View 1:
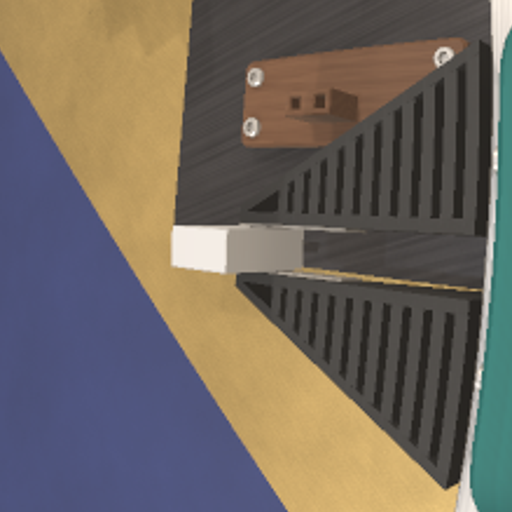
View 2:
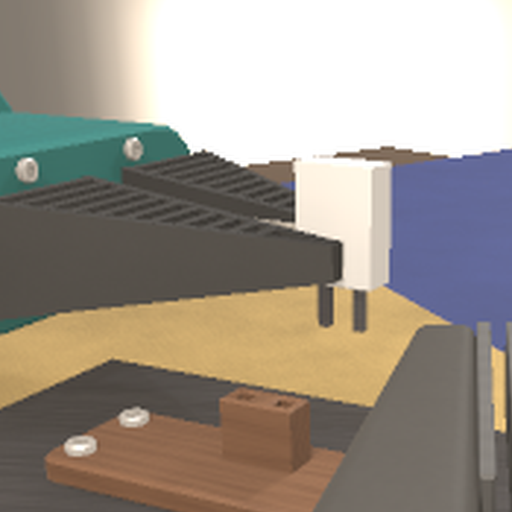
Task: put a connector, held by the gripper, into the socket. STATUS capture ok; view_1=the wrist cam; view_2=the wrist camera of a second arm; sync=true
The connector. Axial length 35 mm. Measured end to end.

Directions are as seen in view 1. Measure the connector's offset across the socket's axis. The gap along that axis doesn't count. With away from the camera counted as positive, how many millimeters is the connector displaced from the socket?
-8.1 mm
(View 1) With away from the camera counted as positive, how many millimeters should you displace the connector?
8.1 mm
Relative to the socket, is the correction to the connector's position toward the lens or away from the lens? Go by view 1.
Away from the lens
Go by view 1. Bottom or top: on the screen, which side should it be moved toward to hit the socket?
top
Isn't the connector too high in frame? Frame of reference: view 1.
No
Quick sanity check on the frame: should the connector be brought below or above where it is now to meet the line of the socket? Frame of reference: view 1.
Above
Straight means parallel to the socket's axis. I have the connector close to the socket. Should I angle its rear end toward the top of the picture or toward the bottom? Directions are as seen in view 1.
Top
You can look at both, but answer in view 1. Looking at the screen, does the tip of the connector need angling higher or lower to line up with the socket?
Lower
